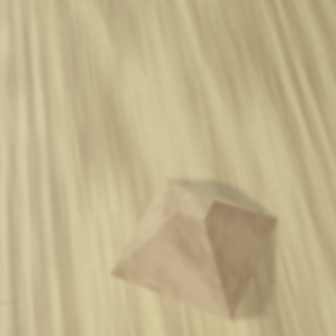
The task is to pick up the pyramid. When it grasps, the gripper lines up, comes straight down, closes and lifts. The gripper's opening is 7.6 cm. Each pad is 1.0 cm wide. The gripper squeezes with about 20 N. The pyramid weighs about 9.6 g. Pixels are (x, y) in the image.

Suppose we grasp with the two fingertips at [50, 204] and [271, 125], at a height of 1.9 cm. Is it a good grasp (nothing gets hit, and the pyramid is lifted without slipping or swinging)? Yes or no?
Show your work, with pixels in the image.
Way in: clear.
Between the pads: nothing. They close 0.7 cm short of it.
Answer: No
